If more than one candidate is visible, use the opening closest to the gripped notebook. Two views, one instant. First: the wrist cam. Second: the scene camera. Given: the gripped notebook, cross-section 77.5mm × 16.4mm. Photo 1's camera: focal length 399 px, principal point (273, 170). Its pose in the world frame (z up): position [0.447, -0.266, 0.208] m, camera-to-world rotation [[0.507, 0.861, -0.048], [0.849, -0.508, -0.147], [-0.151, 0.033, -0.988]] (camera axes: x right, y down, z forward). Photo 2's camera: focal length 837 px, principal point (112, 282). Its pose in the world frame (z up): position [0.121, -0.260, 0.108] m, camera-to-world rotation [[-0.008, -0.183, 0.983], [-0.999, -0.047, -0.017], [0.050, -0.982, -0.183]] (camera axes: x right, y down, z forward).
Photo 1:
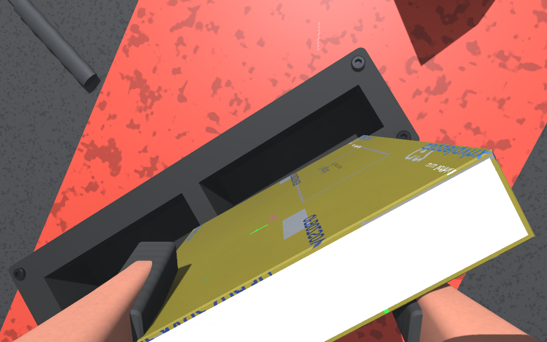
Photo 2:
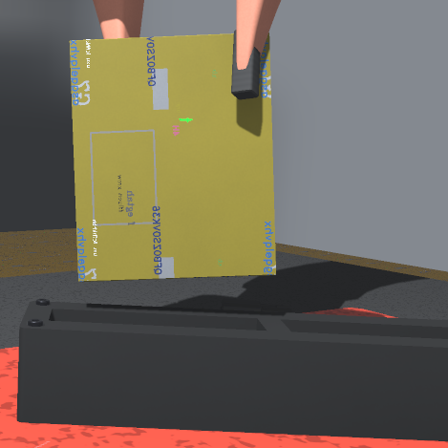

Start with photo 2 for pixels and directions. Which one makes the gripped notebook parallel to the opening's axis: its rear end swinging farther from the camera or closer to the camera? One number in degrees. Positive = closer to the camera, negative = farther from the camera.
7.8
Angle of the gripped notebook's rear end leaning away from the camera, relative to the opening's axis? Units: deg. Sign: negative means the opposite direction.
7.8
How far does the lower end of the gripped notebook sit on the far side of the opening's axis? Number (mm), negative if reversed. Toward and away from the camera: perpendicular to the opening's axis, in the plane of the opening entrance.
16.7
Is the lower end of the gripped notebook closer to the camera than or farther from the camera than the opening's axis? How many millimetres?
Farther, 16.7 mm
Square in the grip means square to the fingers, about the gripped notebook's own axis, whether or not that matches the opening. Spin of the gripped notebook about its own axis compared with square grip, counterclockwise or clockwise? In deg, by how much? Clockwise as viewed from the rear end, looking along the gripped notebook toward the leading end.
Counterclockwise, 29.2 degrees
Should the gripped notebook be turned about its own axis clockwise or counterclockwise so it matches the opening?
Counterclockwise
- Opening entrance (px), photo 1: (287, 155)
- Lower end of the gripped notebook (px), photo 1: (287, 200)
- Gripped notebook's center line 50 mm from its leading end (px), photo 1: (292, 234)
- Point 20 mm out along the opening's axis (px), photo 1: (281, 155)
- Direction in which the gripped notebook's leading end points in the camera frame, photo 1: [0.01, -0.11, 0.99]
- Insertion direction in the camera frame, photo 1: [0.15, -0.03, 0.99]
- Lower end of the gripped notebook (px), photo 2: (175, 277)
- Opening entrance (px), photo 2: (156, 319)
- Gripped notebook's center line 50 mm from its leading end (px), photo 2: (171, 152)
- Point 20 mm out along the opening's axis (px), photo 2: (159, 268)
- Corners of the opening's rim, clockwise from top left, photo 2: (52, 308), (257, 318), (267, 330), (48, 320)
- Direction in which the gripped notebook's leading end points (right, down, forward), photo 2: [0.04, 1.00, 0.04]
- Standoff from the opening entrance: 13.8 mm
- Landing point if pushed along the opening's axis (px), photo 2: (173, 311)
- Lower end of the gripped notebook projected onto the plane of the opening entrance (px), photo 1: (290, 197)
